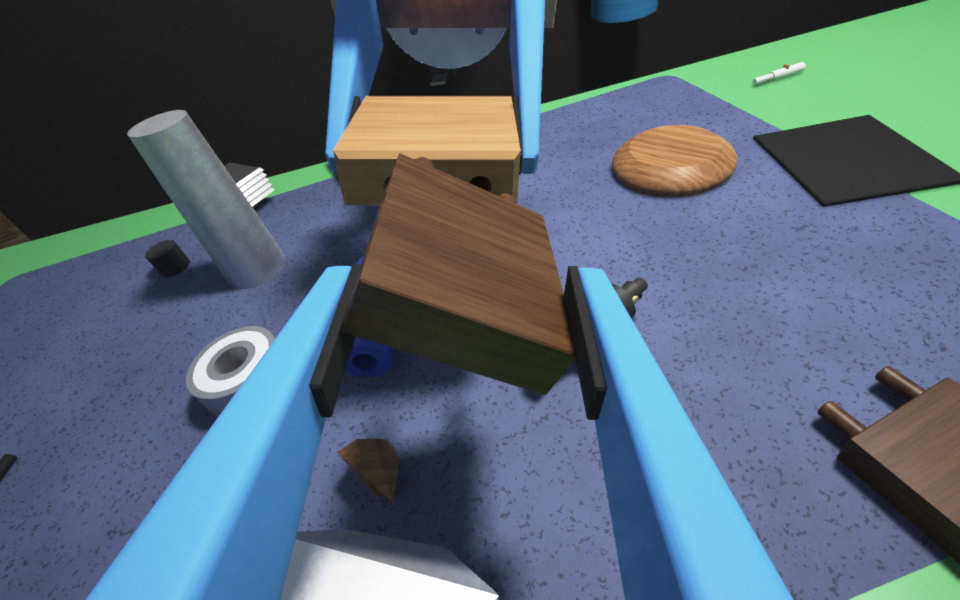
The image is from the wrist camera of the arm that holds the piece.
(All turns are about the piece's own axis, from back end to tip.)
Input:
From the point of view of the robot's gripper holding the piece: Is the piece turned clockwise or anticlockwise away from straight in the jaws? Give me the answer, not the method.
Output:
clockwise

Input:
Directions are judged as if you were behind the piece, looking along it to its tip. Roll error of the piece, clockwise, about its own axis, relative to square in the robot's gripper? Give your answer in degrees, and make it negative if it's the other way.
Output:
25

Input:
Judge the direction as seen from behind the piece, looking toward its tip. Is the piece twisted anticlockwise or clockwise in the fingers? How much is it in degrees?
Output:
25° clockwise

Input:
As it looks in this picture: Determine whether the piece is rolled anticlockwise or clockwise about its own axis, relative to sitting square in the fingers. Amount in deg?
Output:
25° clockwise
